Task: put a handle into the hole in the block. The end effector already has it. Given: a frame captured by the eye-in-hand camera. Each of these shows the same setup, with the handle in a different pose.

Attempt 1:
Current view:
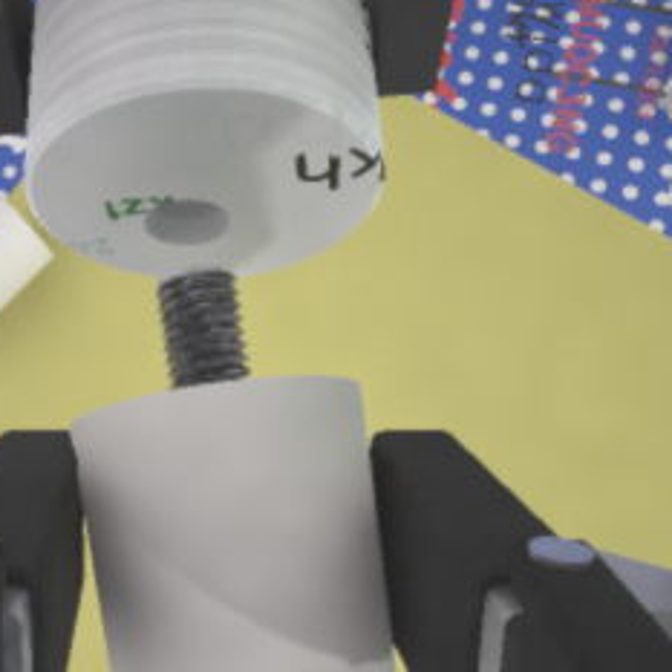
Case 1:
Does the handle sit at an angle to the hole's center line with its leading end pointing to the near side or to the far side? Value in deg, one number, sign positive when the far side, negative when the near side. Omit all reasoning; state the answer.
-9
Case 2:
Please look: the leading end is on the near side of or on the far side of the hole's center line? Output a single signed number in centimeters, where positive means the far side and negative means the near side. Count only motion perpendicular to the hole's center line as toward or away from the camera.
-0.18
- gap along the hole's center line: 0.87 cm

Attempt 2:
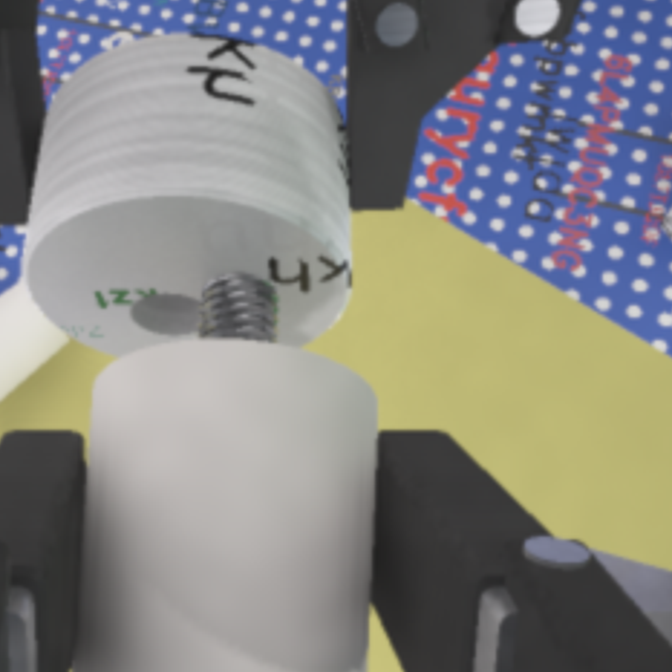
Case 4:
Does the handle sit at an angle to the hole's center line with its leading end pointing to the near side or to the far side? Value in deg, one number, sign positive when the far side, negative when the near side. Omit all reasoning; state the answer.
-1
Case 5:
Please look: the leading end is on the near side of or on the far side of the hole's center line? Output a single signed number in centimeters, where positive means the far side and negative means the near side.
-0.70
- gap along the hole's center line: 0.03 cm

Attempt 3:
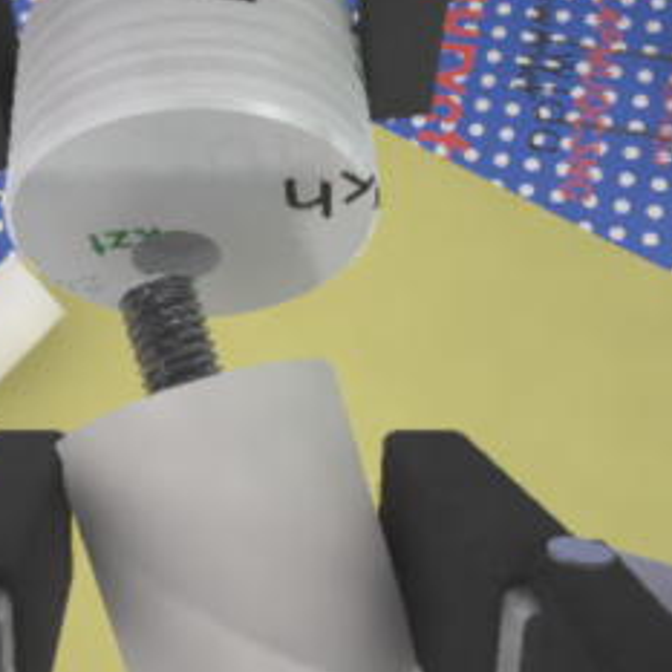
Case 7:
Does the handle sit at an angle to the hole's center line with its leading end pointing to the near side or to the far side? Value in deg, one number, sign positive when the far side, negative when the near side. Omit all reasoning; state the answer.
-11
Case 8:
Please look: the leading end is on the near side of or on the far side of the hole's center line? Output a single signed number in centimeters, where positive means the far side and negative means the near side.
+0.15
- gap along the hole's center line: 0.33 cm

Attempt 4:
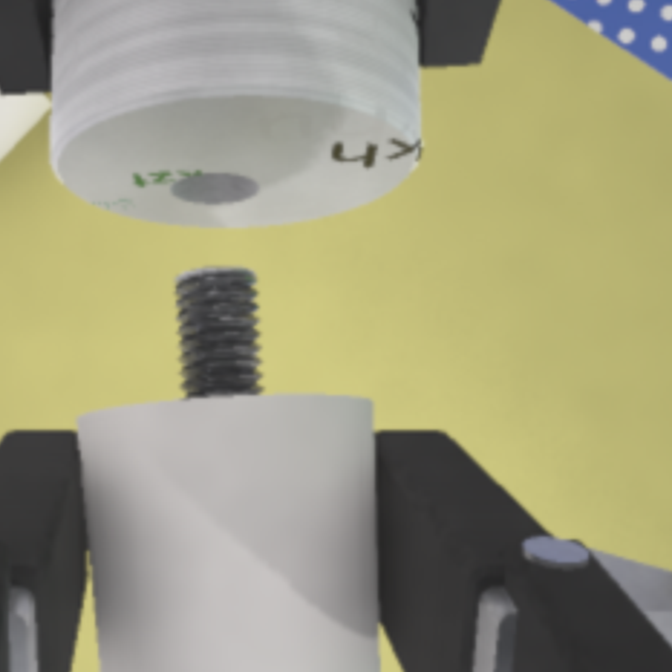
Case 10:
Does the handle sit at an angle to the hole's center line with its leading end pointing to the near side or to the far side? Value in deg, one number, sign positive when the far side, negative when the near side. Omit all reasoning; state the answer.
0
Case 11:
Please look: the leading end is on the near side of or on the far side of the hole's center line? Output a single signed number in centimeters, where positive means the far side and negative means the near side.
-0.31
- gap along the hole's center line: 1.17 cm

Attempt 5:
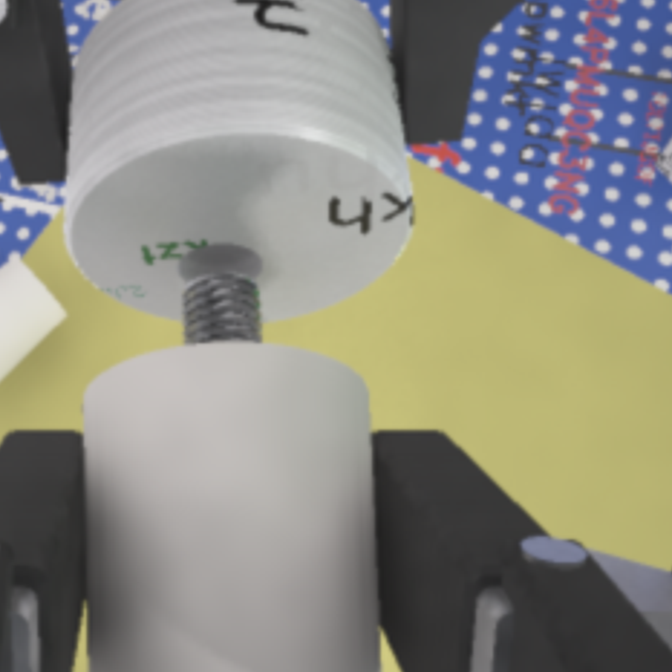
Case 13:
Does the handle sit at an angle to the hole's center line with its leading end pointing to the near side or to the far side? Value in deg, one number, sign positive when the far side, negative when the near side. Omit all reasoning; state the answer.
0
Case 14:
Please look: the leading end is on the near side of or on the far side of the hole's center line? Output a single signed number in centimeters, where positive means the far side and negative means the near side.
0.00
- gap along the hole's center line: 0.33 cm

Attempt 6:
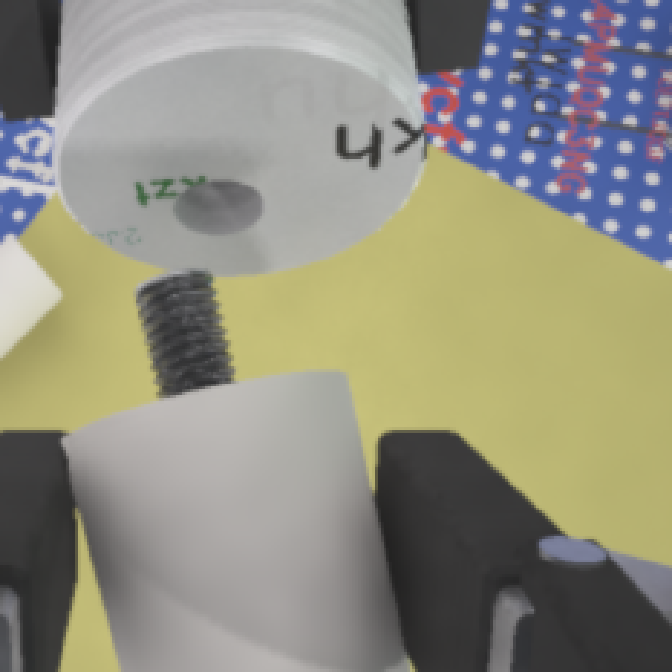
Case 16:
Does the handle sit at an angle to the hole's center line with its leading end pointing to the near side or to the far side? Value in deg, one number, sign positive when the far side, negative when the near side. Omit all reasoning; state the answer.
-15
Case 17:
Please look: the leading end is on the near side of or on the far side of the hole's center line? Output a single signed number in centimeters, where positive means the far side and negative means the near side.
+0.25
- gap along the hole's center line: 0.86 cm

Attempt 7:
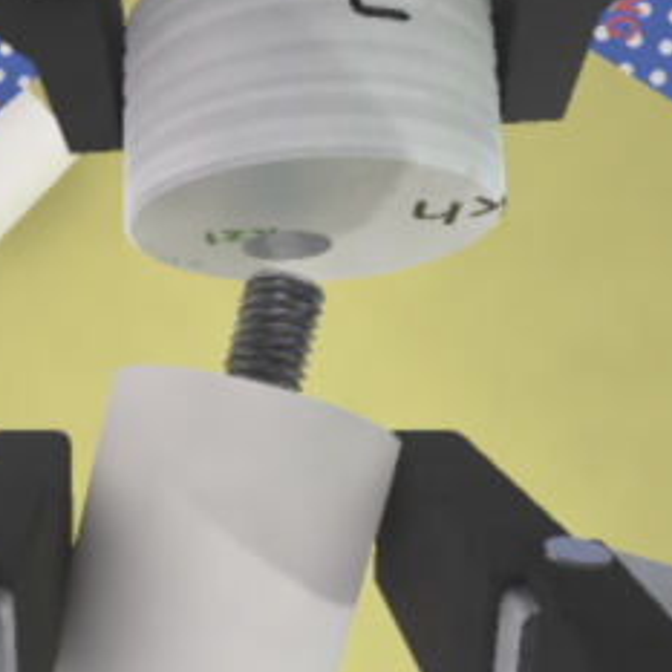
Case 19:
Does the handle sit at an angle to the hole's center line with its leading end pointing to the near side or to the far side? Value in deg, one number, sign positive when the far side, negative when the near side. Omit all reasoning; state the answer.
+4
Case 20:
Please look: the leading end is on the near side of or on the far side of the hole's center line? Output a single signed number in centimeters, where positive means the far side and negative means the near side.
-0.01
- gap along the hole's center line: 0.49 cm

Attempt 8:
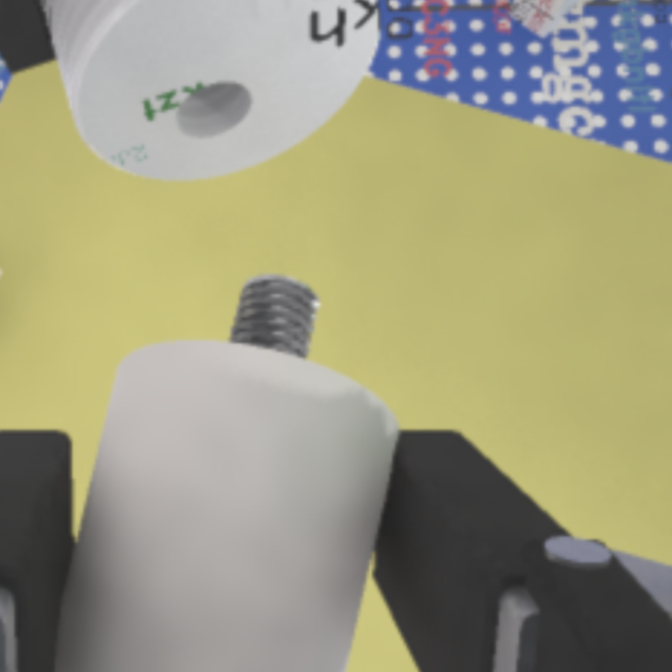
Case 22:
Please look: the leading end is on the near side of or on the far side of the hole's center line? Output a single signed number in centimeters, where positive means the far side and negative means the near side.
+0.01
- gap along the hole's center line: 2.97 cm
